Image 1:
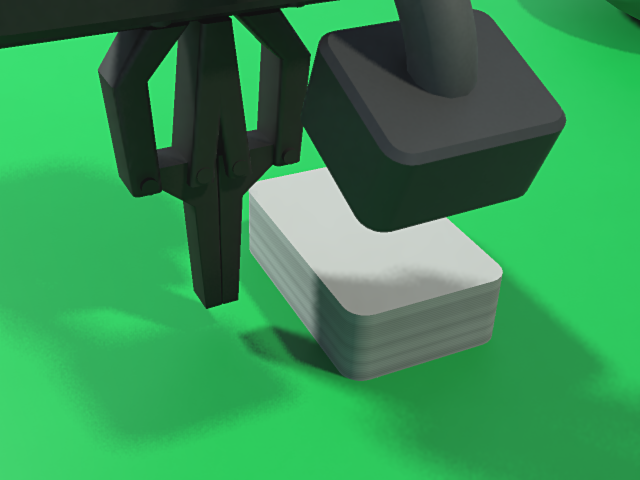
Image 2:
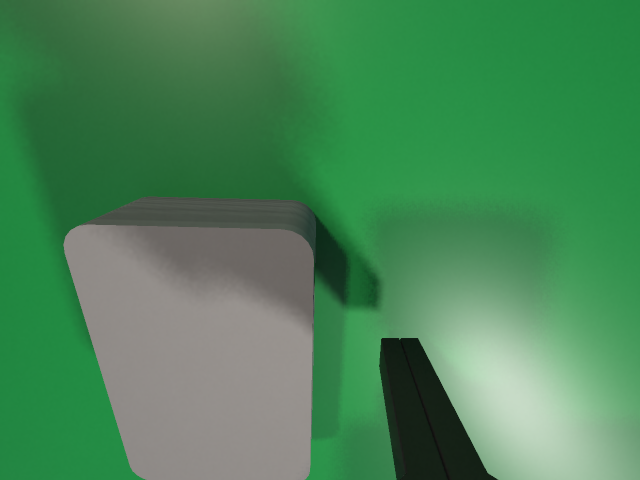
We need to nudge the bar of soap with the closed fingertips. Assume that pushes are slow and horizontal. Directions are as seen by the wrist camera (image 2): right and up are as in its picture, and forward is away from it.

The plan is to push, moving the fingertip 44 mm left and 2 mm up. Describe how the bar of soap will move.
It slides along with almost no turn.

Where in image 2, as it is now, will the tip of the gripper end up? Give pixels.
(242, 346)

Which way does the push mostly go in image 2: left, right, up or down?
left

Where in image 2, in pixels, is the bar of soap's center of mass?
(221, 346)
